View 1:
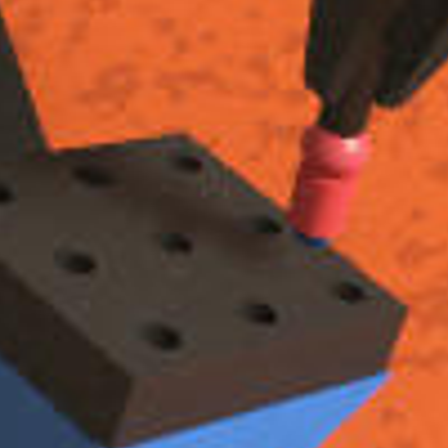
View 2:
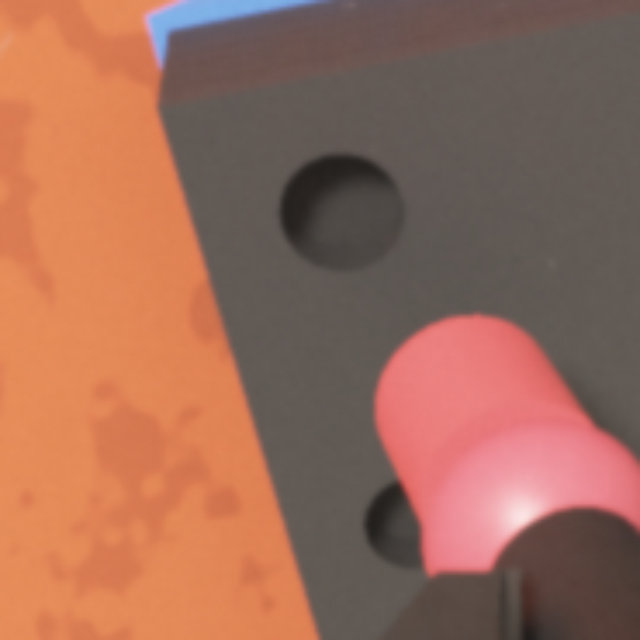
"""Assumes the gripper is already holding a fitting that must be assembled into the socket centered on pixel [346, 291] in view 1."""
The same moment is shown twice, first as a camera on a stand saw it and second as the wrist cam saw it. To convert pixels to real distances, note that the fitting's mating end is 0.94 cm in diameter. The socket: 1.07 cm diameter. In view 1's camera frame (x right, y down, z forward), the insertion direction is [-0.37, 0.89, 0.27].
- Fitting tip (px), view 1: [310, 237]
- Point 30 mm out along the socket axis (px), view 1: [385, 190]
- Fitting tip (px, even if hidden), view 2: [450, 374]
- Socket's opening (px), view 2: [342, 213]
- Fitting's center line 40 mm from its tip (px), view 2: [591, 621]
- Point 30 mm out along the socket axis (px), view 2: [354, 379]
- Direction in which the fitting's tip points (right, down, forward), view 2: [-0.29, -0.54, 0.79]
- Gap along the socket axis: 9.8 mm
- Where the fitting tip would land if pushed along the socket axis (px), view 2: [441, 322]
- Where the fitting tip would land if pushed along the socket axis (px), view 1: [298, 270]
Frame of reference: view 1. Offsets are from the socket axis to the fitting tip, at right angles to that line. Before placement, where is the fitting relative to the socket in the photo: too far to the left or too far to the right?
It's too far to the left.
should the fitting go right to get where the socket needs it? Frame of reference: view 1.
yes
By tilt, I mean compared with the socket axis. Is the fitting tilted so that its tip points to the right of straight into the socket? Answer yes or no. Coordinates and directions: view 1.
yes
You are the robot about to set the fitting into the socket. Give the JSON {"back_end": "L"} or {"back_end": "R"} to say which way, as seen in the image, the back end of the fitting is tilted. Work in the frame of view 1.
{"back_end": "L"}
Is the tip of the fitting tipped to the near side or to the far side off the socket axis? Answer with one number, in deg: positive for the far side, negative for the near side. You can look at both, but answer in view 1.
9
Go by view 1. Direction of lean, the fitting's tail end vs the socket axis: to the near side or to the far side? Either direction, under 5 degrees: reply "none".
Near side
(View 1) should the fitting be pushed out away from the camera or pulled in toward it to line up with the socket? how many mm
pulled in toward the camera, 1.6 mm
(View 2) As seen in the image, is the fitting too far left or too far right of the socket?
Too far right
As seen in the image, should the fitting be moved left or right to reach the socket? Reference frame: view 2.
Left
